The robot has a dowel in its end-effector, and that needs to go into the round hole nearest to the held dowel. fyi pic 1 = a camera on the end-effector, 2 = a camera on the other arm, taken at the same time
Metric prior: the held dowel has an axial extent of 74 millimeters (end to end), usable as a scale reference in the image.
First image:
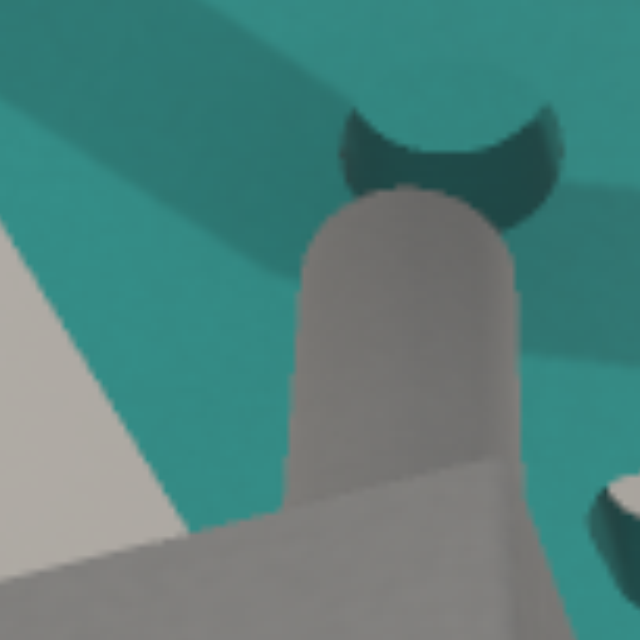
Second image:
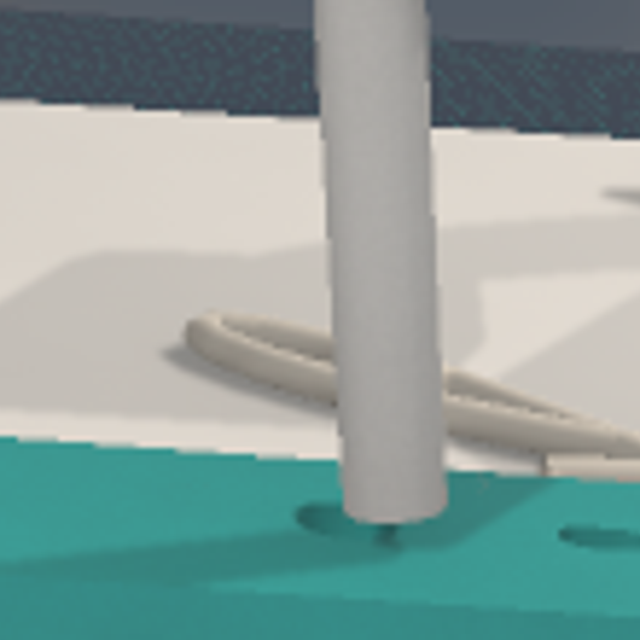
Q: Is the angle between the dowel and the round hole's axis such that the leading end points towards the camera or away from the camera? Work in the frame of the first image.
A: Away
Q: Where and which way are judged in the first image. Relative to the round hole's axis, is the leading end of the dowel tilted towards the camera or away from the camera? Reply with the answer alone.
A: Away
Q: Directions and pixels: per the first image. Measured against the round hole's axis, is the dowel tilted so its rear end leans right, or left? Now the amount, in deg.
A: Left, 1.1 degrees
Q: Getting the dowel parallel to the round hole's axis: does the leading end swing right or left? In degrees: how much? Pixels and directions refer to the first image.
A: Left, 1.1 degrees
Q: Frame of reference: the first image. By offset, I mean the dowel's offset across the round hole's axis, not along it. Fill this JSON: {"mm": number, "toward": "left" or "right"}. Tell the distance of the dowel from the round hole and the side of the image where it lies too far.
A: {"mm": 2, "toward": "left"}
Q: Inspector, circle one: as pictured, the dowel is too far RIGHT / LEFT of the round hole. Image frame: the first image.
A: Left
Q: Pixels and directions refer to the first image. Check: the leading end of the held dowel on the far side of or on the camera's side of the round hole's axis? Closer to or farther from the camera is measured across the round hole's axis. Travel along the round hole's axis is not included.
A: Far side
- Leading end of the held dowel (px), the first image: [408, 285]
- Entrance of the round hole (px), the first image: [451, 152]
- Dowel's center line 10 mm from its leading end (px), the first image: [405, 409]
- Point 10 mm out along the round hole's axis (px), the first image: [458, 302]
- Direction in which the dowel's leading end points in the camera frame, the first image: [0.05, -0.32, 0.95]
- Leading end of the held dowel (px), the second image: [395, 506]
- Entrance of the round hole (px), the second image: [346, 520]
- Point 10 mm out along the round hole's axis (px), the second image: [358, 407]
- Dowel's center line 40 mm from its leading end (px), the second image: [370, 14]
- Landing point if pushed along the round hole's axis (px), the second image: [391, 538]
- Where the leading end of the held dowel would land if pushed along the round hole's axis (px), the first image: [407, 244]
